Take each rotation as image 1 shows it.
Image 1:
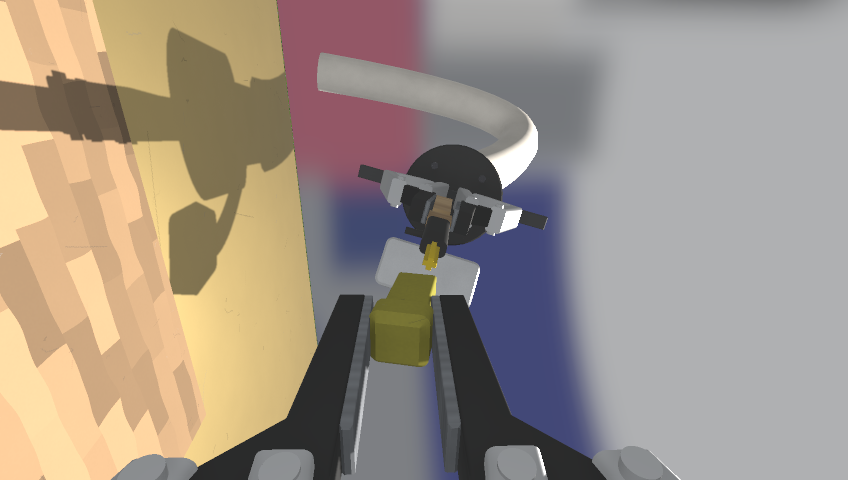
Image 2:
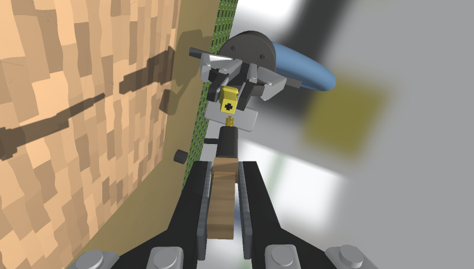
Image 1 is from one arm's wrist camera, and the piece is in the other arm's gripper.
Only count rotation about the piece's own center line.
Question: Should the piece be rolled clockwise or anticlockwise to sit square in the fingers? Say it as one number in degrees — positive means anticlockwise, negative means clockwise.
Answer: 0
